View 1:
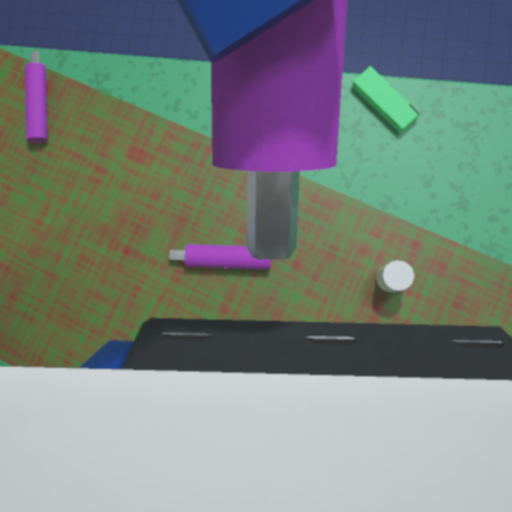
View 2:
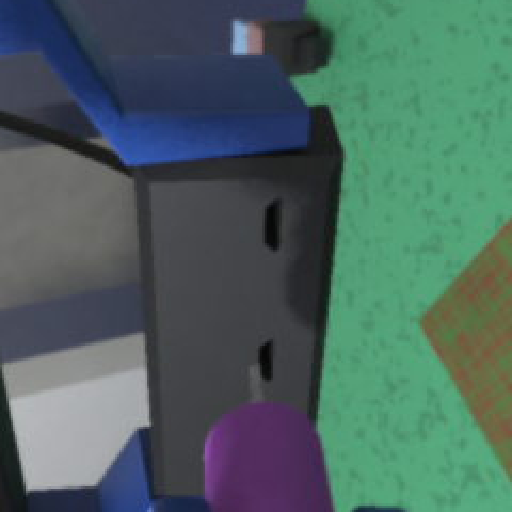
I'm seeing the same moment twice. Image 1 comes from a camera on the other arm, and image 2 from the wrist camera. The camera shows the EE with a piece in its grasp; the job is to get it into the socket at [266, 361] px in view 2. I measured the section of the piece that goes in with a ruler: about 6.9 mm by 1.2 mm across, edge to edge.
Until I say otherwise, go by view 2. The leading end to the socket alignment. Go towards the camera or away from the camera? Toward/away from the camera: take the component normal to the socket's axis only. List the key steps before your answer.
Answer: View 2: leading end at [254, 377], socket at [266, 361]
View 1: leading end at [271, 258], socket at [331, 340]
Let g be the gap along the axis, d the offset away from view 2's camera, and s the offset to the right in view 2
s ≈ -1.7 mm
In view 2 it looks 1.7 mm out along the axis: 0.66 g + 0.75 d + 0.01 s = 1.7
In view 1 it looks -8.9 mm across the axis (right is positive): 0.95 d - 0.31 s = -8.9
Solving: g = 13.9 mm, d = -9.9 mm
Answer: Away

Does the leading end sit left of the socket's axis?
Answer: Yes
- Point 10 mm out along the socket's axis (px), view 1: [336, 278]
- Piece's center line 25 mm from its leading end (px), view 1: [276, 63]
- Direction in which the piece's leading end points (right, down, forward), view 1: [0.00, 0.95, 0.31]
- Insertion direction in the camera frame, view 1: [-0.01, 0.95, 0.31]
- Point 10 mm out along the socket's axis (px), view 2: [272, 412]
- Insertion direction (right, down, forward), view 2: [0.04, -0.61, 0.79]
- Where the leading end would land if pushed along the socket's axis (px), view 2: [246, 306]
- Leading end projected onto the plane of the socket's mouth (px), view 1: [268, 348]
